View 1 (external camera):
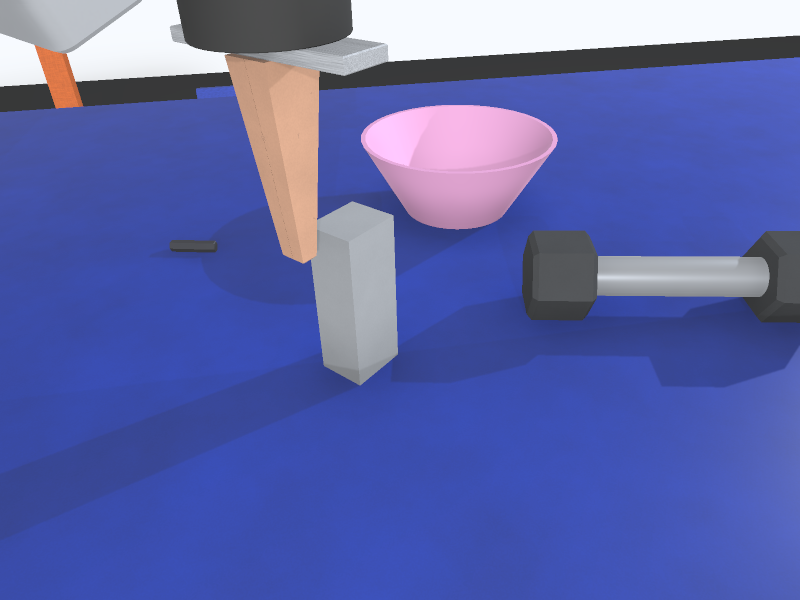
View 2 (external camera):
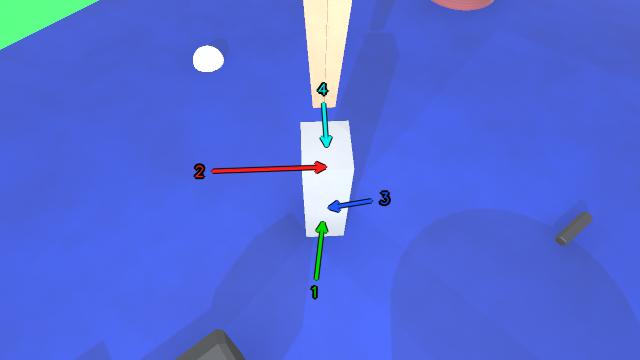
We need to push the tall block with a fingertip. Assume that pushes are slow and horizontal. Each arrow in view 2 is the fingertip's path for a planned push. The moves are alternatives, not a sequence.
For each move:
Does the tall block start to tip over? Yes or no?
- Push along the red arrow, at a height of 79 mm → Yes
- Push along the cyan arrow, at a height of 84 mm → Yes
